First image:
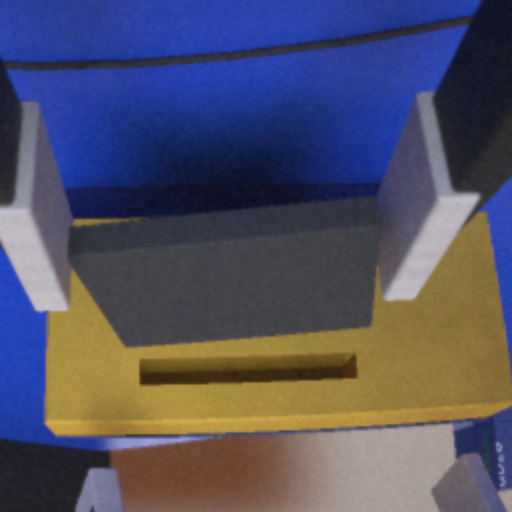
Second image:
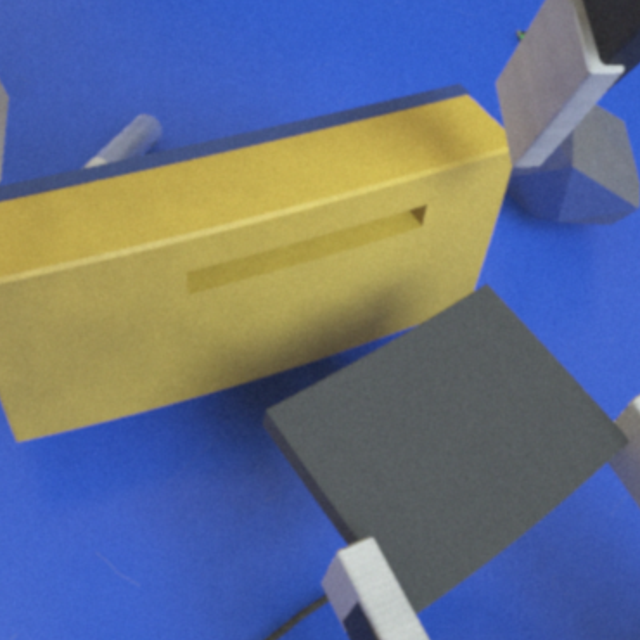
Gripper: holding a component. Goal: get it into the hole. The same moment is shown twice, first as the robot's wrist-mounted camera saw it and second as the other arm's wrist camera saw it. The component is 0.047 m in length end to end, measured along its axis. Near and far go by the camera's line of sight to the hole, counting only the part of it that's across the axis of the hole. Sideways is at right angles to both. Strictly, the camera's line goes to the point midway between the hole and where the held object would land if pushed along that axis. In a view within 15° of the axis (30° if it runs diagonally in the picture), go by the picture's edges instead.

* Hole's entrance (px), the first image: [249, 369]
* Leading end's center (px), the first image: [246, 325]
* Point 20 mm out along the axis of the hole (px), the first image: [257, 352]
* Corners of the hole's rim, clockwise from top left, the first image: [139, 358], [355, 352], [357, 378], [139, 385]
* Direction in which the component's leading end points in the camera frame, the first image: [0.18, 0.50, 0.85]
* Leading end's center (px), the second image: [383, 351]
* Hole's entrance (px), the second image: [313, 249]
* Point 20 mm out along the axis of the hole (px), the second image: [354, 314]
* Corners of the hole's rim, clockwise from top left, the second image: [186, 272], [427, 204], [422, 226], [187, 294]
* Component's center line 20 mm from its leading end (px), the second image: [443, 425]
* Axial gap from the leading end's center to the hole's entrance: 28.1 mm
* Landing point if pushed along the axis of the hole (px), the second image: [324, 259]
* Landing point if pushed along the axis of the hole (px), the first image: [237, 353]

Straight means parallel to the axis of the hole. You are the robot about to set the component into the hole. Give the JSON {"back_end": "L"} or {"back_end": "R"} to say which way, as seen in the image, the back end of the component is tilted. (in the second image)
{"back_end": "R"}

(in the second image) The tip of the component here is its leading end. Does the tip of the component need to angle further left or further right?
Further right

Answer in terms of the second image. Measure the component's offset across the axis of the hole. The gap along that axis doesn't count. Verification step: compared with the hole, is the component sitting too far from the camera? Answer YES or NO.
YES

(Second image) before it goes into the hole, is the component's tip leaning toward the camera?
yes

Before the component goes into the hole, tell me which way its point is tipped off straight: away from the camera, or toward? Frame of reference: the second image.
Toward
